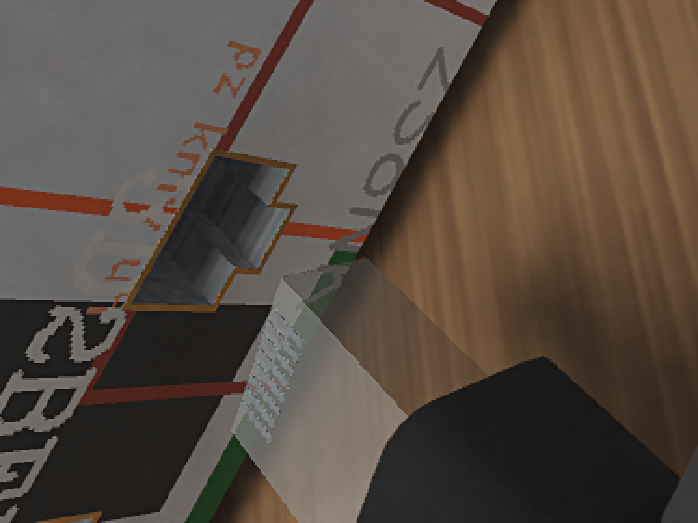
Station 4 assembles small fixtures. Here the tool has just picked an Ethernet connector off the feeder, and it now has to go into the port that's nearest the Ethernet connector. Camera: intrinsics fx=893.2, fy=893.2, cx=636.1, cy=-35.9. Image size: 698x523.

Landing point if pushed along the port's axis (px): (209, 241)

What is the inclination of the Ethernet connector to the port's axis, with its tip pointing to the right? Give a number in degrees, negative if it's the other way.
1

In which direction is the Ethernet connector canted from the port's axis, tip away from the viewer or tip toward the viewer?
Toward

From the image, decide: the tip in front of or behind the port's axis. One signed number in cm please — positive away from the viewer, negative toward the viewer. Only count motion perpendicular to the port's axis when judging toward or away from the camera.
0.04
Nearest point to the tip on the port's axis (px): (303, 329)
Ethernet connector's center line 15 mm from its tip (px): (435, 495)

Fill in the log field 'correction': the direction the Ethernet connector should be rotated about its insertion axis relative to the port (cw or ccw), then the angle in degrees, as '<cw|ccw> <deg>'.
cw 16

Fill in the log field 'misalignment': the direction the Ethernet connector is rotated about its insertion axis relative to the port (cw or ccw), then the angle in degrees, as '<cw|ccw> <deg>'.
ccw 16
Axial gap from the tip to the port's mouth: 1.27 cm
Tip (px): (298, 339)
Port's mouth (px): (213, 233)
